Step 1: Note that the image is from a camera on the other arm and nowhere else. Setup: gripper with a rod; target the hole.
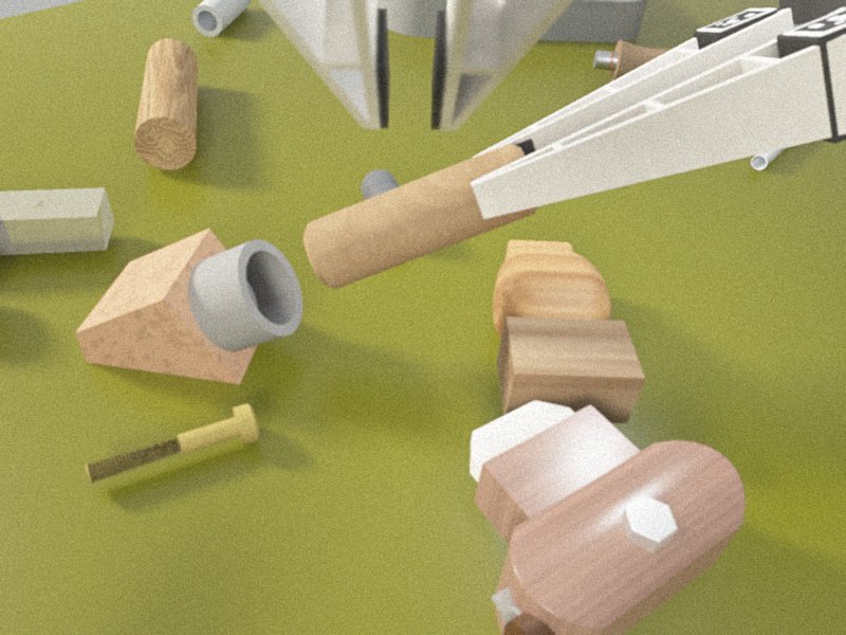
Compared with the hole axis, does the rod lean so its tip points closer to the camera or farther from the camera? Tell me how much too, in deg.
15.5 degrees closer

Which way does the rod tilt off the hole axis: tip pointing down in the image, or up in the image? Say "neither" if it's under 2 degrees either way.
neither

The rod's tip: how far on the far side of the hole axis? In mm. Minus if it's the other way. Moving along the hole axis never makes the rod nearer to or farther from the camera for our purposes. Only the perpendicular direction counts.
6.2

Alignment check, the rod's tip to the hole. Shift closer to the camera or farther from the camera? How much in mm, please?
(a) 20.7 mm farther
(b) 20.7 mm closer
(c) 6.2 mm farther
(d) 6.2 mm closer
d

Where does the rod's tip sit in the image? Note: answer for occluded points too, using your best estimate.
(316, 258)

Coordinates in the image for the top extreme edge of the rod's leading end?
(305, 232)

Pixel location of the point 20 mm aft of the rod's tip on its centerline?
(384, 232)

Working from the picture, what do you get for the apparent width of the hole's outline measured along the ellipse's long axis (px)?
78

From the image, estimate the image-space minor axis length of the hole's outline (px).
44

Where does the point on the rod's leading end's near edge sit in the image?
(309, 260)

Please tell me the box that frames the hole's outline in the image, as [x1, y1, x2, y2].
[245, 250, 295, 324]

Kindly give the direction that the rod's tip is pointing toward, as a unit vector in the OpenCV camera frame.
[-0.93, 0.34, 0.13]

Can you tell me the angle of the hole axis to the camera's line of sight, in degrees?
56.2

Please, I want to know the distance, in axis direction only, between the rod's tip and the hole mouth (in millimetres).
12.4

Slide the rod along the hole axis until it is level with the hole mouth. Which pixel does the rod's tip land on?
(279, 272)

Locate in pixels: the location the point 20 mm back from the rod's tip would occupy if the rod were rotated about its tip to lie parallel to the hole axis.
(379, 235)
